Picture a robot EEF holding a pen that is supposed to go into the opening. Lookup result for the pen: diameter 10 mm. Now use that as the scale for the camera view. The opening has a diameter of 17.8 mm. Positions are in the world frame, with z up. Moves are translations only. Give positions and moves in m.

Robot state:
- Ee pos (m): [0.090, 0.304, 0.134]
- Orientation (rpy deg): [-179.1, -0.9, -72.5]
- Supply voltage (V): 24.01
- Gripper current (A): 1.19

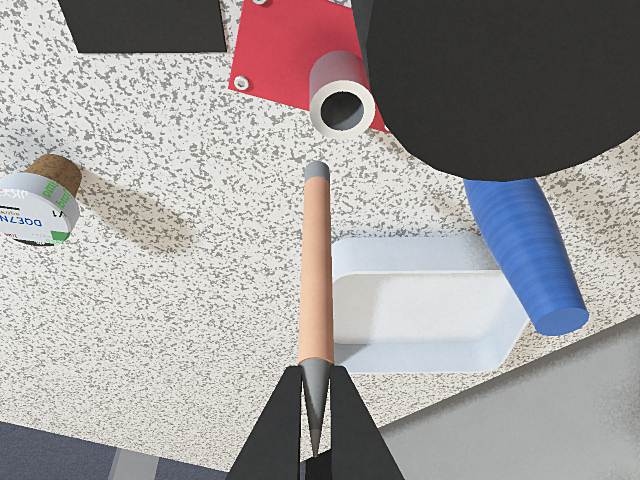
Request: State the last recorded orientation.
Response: [-179.1, -0.9, -72.5]
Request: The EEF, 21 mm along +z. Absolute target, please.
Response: [0.090, 0.304, 0.155]
